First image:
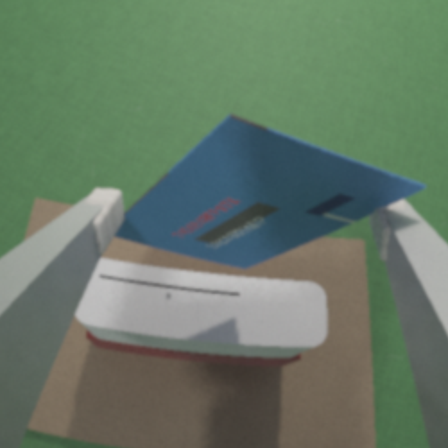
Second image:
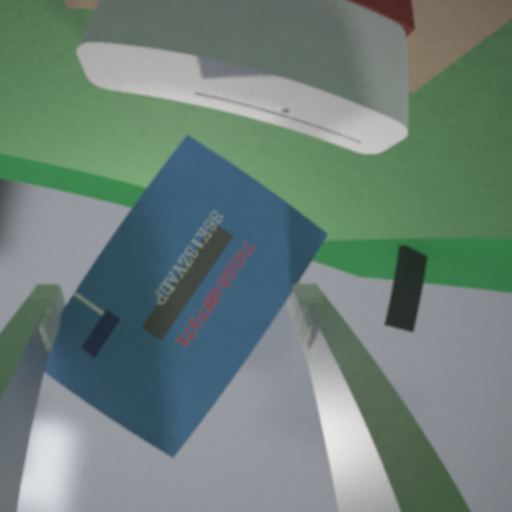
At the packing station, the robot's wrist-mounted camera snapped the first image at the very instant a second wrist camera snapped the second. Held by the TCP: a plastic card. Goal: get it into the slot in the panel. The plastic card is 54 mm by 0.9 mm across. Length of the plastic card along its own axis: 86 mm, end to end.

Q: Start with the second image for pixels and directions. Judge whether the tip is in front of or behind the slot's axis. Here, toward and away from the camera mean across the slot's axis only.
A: Behind
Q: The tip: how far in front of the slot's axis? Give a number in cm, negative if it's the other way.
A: -0.69
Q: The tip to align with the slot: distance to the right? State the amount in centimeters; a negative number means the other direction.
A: 0.32
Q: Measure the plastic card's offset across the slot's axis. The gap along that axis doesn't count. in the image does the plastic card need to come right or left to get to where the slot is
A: right
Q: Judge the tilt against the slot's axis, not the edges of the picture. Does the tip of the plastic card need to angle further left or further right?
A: Further left
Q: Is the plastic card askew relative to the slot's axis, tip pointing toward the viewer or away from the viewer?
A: Away
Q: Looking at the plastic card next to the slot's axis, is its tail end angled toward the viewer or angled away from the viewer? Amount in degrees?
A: Toward, 5 degrees
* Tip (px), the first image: (177, 252)
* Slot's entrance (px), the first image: (169, 286)
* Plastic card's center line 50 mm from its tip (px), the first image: (253, 210)
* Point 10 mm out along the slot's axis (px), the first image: (169, 280)
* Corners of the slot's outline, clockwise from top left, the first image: (102, 274), (238, 292), (238, 295), (101, 278)
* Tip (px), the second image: (259, 182)
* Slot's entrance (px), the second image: (282, 115)
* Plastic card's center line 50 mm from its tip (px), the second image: (166, 317)
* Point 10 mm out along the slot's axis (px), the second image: (277, 143)
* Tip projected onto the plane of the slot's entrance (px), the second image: (270, 123)
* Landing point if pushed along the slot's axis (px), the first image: (176, 269)
